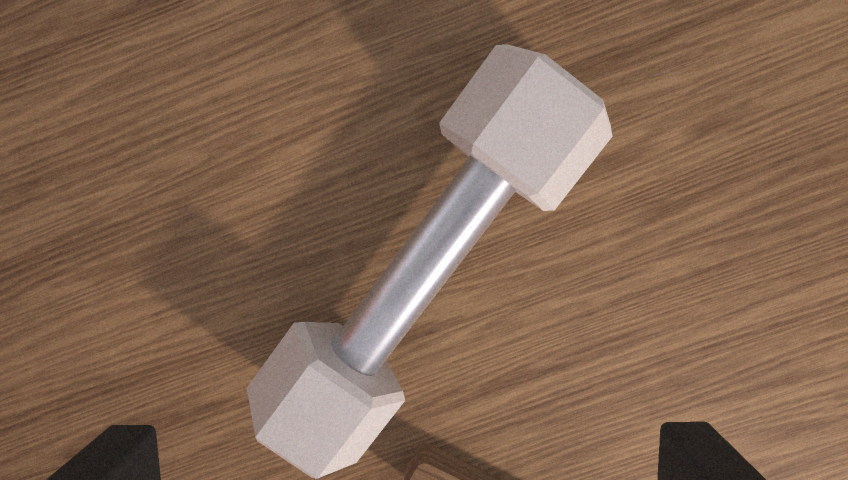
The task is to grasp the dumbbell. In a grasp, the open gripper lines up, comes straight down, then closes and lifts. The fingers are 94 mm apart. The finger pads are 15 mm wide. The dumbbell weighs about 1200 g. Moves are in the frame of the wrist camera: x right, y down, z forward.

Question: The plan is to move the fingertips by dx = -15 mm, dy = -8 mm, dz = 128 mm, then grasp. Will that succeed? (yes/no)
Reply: no

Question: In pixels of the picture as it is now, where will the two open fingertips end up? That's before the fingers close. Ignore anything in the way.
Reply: (272, 322) and (491, 319)

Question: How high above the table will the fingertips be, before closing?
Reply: 29 mm

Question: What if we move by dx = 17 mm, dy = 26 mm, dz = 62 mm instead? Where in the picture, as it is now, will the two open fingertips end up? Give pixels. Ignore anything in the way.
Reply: (315, 465) and (624, 464)

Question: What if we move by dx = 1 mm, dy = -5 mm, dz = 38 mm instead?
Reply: (236, 386) and (598, 384)

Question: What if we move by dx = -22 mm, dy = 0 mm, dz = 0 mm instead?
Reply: (44, 467) and (538, 465)
